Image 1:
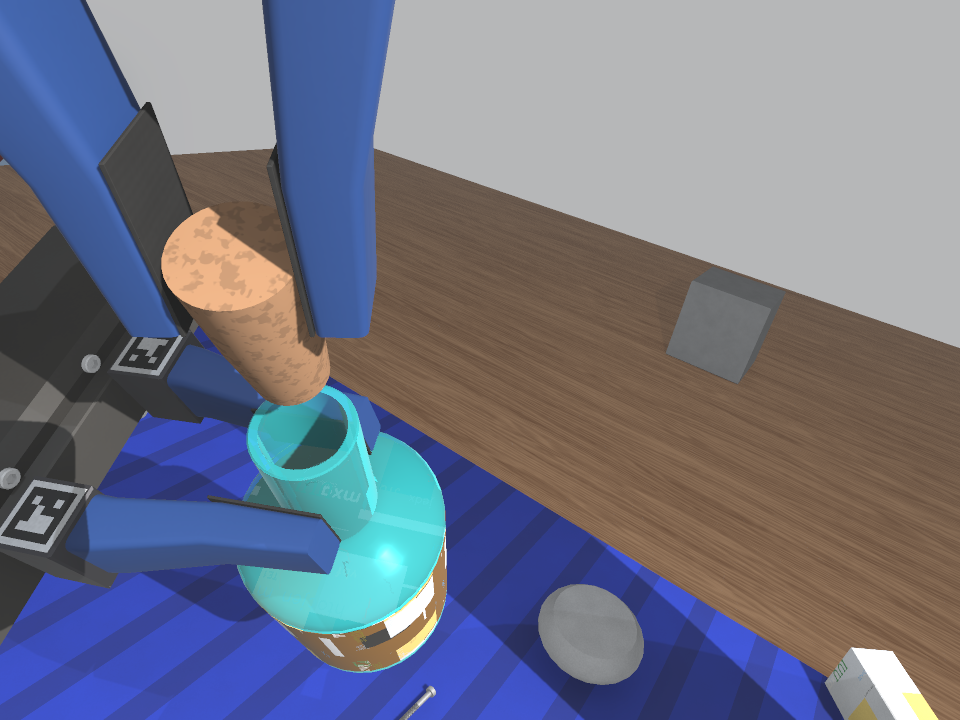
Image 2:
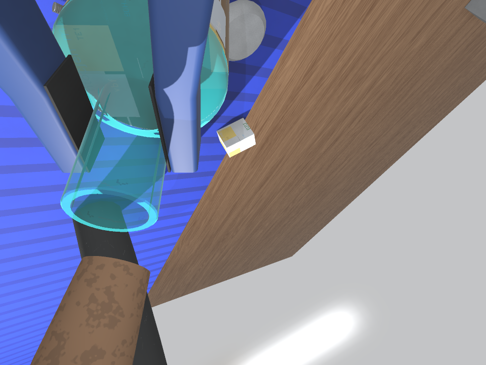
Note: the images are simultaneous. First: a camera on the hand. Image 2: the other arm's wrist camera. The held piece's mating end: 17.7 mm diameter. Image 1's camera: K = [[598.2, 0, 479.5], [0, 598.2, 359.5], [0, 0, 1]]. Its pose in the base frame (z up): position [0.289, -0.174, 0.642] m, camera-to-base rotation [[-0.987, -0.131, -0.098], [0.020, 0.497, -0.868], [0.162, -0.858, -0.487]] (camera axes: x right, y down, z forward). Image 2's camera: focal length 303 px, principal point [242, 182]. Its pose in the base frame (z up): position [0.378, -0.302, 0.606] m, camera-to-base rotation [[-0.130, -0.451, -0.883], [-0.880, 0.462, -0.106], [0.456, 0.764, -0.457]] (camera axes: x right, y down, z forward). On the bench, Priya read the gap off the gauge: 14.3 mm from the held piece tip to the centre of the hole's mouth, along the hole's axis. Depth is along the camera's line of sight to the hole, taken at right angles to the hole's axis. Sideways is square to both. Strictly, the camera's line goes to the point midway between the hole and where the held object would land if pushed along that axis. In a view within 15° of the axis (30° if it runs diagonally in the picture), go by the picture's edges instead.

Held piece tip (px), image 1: [291, 370]
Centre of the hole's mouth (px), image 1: [303, 428]
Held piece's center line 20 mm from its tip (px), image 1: [265, 318]
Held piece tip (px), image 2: [117, 266]
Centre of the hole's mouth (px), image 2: [111, 213]
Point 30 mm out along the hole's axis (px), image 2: [77, 347]
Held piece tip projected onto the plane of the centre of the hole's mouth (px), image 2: [129, 210]
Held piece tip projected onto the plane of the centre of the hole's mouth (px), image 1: [306, 407]
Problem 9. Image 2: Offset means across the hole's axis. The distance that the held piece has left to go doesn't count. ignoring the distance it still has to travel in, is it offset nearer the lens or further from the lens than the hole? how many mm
nearer the lens, 3 mm
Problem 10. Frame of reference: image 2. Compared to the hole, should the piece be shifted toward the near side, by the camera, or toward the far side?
Toward the far side, 3 mm.
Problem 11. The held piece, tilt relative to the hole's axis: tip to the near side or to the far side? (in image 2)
Near side
